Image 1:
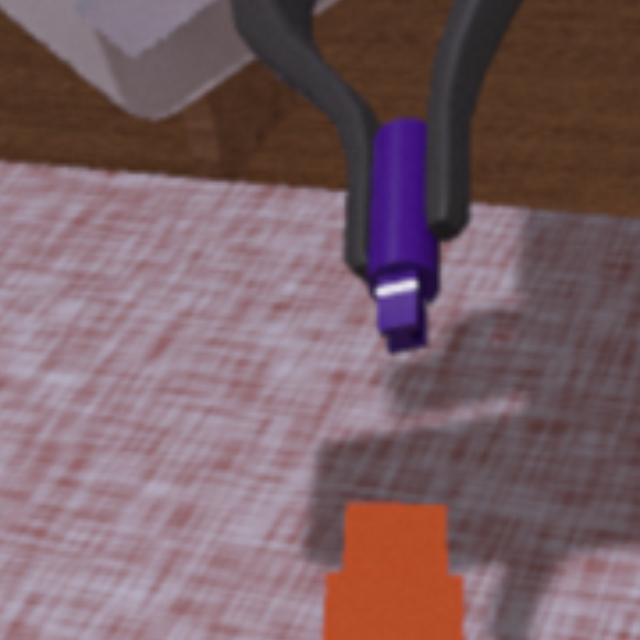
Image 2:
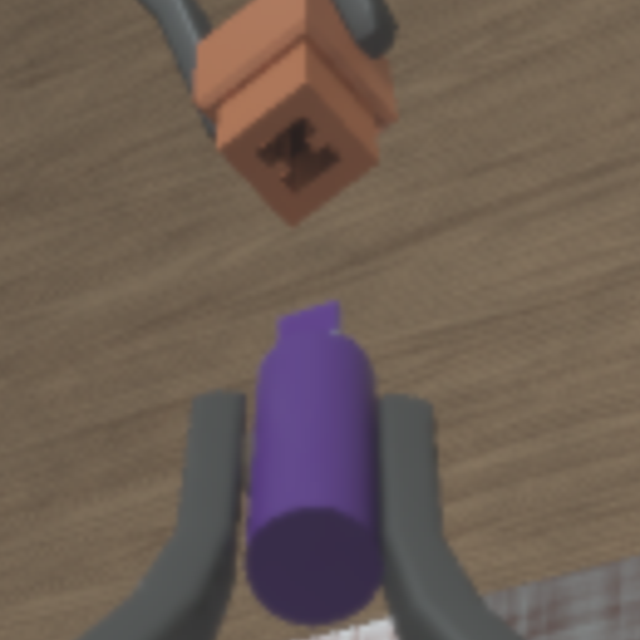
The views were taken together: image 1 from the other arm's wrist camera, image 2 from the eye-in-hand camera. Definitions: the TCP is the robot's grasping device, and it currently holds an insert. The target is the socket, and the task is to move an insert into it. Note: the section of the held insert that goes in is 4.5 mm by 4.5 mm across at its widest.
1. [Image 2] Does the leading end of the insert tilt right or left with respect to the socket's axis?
right

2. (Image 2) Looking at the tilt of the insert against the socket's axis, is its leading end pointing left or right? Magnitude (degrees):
right, 2°

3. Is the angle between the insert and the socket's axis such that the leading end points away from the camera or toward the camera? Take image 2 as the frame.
away

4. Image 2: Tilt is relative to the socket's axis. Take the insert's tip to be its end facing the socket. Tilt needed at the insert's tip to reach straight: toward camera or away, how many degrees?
Toward, 3°

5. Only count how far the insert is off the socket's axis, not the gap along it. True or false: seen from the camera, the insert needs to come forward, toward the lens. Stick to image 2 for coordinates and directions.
True

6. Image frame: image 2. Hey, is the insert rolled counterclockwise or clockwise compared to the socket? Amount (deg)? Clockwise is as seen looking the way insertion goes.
clockwise, 20°

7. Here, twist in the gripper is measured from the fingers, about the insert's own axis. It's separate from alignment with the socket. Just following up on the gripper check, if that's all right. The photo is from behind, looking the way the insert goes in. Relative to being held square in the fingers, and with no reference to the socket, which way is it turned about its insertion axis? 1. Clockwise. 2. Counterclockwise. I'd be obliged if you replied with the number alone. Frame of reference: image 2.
2
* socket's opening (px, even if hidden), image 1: (395, 534)
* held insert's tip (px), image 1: (402, 339)
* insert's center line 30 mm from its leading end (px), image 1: (407, 149)
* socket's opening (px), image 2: (298, 156)
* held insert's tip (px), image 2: (318, 334)
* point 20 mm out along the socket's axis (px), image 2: (304, 266)
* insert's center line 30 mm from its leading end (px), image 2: (313, 560)
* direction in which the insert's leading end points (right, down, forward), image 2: [0.02, -0.37, 0.93]
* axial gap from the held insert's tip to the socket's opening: 28.1 mm
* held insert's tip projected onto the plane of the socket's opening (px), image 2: (308, 170)
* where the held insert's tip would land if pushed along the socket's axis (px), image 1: (397, 544)
